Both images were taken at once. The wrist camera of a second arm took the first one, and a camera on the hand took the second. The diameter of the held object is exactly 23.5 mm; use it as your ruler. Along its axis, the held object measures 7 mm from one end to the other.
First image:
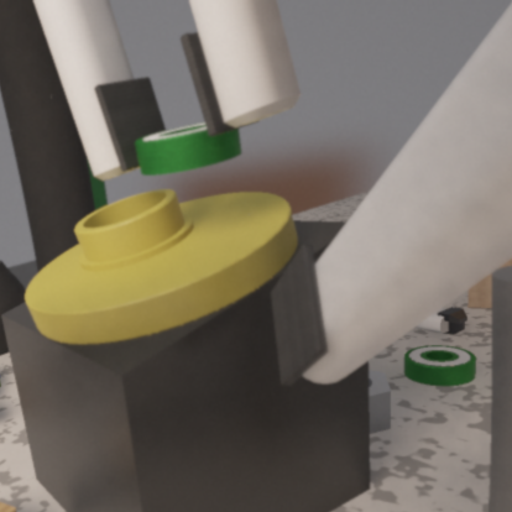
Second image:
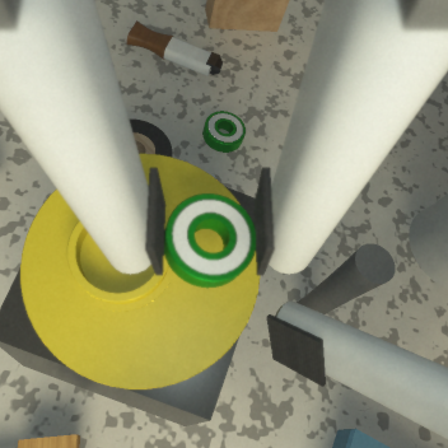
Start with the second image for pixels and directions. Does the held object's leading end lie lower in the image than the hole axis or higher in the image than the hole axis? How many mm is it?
higher, 0.6 mm
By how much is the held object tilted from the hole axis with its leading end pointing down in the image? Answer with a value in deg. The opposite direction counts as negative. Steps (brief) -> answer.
Leading end at (206,244)
10 mm back along its center line: (214,232)
If it were straight, that would be at (211,236)
The difference has a component of 4.6 px up in the image
At about 3.99 px/mm, that's 4.6 / 3.99 = 1.2 mm
Its tail end leans asin(1.2 / 10) = 7° that way, so its leading end points down in the image
Answer: +7
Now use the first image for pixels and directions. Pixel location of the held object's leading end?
(190,162)
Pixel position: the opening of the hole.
(124,209)
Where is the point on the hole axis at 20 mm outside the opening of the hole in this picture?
(97,135)
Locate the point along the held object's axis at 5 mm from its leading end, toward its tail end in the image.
(187,140)
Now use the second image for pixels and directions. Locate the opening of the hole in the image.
(119,250)
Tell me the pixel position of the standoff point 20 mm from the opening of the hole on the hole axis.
(111,235)
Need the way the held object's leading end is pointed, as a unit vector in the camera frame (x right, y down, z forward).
[-0.19, 0.32, 0.93]
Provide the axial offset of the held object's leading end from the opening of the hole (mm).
8.0 mm
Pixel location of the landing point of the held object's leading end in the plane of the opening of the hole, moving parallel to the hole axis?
(203,250)
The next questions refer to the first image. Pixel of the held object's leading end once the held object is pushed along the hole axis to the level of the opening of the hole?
(200,195)
